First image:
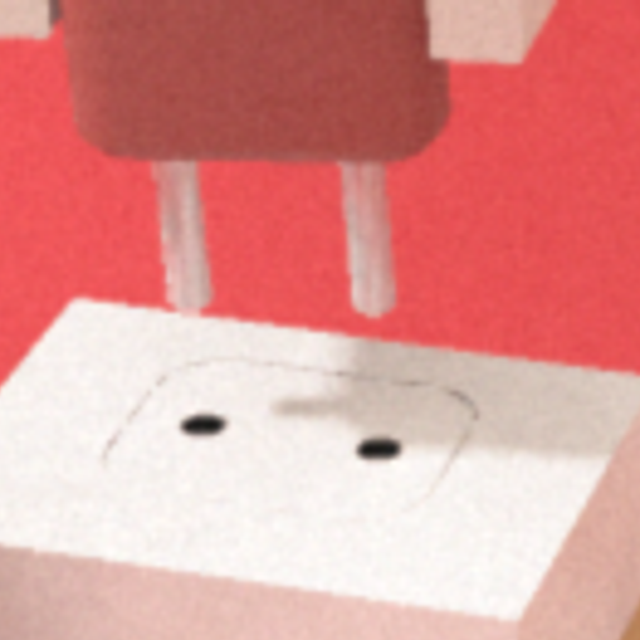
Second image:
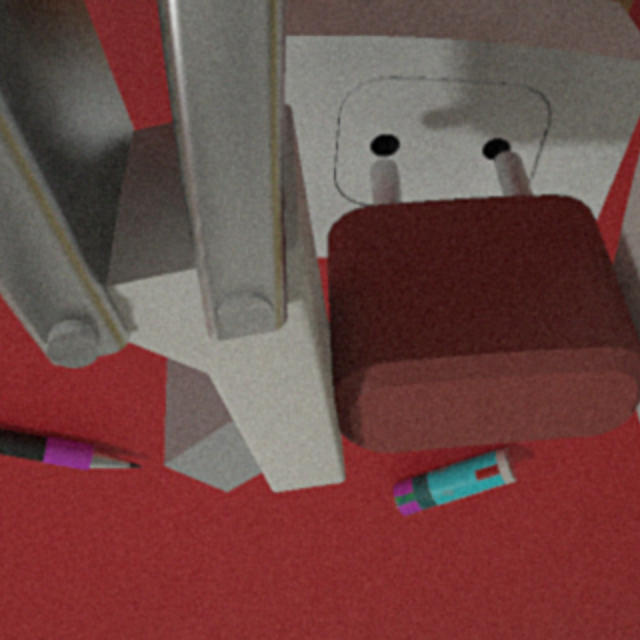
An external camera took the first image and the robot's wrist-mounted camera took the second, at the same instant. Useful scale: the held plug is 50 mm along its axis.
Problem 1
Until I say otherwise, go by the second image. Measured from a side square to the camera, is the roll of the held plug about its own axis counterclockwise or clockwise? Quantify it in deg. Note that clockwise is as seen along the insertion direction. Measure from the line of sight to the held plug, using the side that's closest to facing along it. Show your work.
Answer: Across its tip, its midline runs from [370, 169] to [521, 160]
Square to the camera, that would run from [372, 178] to [520, 150]
So it's rolled about 9° clockwise
Final answer: Clockwise, 9°
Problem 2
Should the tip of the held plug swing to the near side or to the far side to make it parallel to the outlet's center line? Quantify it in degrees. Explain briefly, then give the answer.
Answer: If it were straight, the held plug would be seen about 39° from end-on
It's seen about 36° from end-on
Its rear end leans 39 - 36 = 3° to the near side, so its tip points to the far side
Final answer: Near side, 3°
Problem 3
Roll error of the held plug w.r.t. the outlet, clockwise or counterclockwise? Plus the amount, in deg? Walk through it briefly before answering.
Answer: Across its tip, its midline runs from [370, 169] to [521, 160]
Matched to the outlet, that would run from [370, 160] to [519, 168]
So it's rolled about 9° counterclockwise
Final answer: Counterclockwise, 9°
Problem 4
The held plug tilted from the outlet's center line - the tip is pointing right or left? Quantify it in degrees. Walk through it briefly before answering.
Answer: Tip at [446, 163]
30 mm back along its center line: [473, 294]
If it were straight, that would be at [480, 303]
The difference has a component of 5.4 px left
At about 7.71 px/mm, that's 5.4 / 7.71 = 0.7 mm
Its rear end leans asin(0.7 / 30) = 1° that way, so its tip points right
Final answer: Right, 1°
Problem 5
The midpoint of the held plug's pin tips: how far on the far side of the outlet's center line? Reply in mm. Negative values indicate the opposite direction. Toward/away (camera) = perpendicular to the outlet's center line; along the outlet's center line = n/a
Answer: -5.8
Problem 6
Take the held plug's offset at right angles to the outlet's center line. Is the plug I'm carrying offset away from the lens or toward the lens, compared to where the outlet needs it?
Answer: It's offset toward the lens.
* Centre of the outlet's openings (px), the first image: [290, 437]
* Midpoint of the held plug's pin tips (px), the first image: [283, 305]
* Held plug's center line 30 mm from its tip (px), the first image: [253, 18]
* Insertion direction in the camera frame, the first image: [0.00, 0.77, 0.64]
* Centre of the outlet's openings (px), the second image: [441, 146]
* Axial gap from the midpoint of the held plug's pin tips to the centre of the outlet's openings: 11.9 mm
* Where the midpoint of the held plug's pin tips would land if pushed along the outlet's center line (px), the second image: [435, 120]
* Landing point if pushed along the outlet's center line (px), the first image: [291, 409]
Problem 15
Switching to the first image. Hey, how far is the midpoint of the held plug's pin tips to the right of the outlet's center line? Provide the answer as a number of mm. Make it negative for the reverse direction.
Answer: 0.3
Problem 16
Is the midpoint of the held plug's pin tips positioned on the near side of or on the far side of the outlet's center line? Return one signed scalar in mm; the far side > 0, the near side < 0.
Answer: 5.8
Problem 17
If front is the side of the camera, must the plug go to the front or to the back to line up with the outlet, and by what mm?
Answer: To the front, 5.8 mm.
